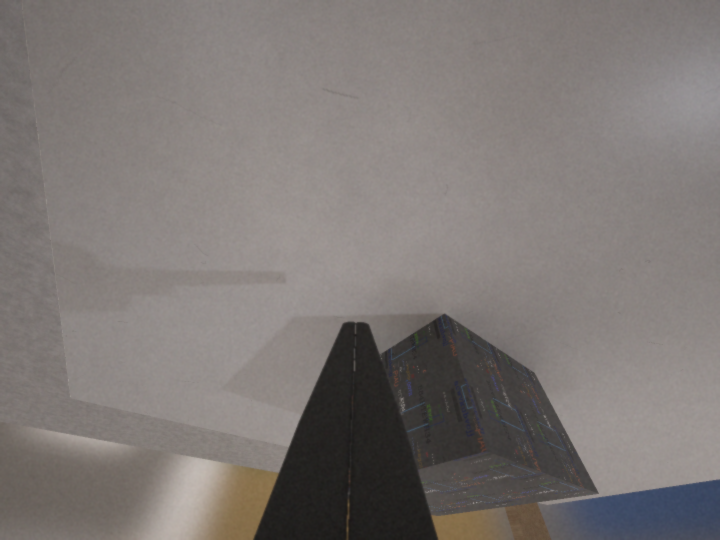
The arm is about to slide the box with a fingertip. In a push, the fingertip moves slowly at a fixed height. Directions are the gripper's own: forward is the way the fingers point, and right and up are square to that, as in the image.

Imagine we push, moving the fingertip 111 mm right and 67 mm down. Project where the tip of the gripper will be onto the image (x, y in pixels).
(514, 394)

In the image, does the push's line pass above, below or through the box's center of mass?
Above it

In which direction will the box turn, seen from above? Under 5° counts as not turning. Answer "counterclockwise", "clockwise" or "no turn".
clockwise

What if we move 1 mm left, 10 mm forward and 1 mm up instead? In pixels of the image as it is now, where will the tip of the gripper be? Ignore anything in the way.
(355, 310)
